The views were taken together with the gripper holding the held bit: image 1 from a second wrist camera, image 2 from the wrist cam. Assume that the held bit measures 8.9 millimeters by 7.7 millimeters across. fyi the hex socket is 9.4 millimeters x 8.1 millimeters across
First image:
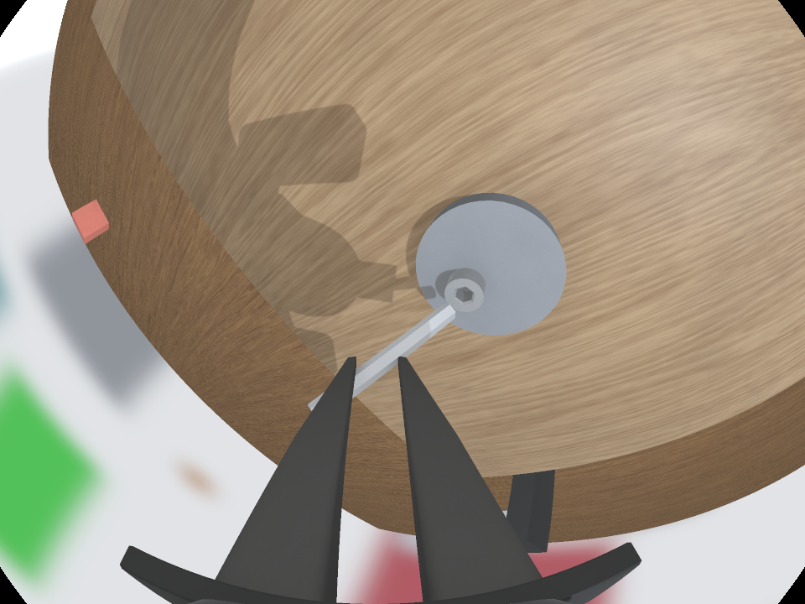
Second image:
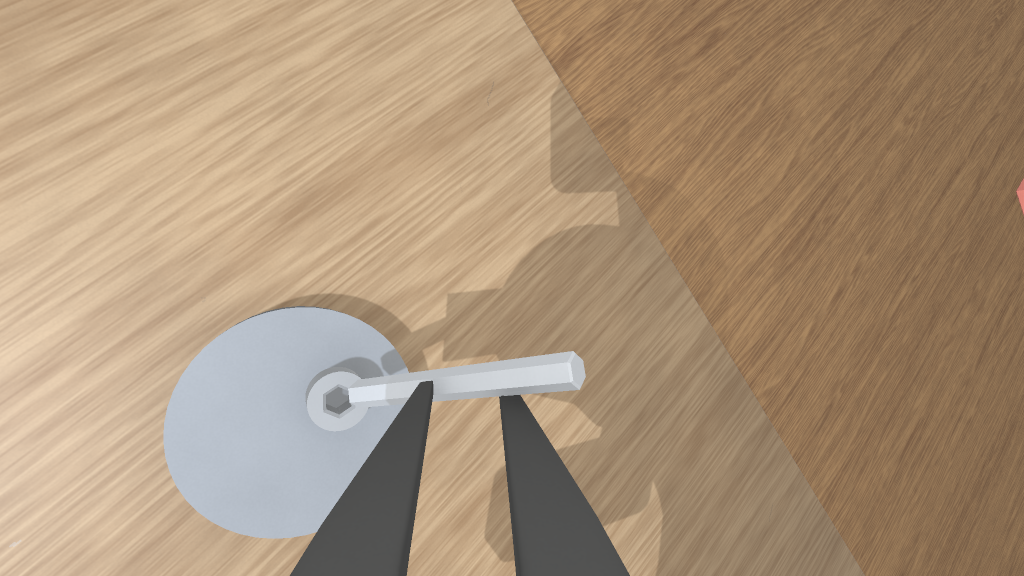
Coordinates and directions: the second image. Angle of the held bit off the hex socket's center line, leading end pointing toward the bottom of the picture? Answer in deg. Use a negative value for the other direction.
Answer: 11.0
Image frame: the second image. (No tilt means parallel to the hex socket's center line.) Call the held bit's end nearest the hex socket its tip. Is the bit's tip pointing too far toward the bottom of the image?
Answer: Yes
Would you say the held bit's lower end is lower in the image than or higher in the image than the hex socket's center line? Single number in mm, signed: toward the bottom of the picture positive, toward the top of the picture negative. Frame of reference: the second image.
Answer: -4
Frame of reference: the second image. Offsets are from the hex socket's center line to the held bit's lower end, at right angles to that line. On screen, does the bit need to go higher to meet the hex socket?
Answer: No
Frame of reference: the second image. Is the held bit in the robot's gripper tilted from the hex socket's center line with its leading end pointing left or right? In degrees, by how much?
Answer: Left, 29.8°
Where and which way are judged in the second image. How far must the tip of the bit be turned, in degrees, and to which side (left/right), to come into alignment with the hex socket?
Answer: 29.8 degrees, right
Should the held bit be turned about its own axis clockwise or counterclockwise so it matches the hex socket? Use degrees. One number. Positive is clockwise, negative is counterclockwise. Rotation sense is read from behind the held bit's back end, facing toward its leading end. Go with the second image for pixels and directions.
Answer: 0.0
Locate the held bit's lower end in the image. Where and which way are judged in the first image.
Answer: (450,310)
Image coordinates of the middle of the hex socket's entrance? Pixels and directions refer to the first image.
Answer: (463,295)
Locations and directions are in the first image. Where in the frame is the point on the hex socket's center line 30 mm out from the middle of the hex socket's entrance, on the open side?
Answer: (452,335)
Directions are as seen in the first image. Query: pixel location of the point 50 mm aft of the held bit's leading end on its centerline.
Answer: (368,373)
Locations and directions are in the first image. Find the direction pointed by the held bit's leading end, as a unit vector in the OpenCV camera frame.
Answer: [0.75, -0.52, 0.42]
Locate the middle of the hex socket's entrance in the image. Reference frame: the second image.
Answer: (339,401)
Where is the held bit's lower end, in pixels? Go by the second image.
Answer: (357,393)
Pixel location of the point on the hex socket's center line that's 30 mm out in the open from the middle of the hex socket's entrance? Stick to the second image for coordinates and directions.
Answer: (351,424)
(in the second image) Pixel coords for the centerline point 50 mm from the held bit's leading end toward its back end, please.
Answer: (479,380)
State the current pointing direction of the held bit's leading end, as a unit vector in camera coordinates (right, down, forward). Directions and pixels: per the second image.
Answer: [-0.82, 0.19, 0.55]
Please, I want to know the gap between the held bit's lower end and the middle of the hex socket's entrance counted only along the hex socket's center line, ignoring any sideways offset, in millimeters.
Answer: 9 mm
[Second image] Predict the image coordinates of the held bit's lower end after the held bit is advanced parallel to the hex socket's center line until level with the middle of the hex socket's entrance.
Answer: (354,388)
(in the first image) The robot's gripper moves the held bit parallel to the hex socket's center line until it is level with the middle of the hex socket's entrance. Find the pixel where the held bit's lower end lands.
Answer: (453,299)
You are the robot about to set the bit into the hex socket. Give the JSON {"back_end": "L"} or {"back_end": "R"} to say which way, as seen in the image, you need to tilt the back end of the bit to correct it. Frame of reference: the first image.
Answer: {"back_end": "R"}
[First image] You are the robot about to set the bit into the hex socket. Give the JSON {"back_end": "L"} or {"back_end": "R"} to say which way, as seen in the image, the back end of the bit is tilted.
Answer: {"back_end": "L"}
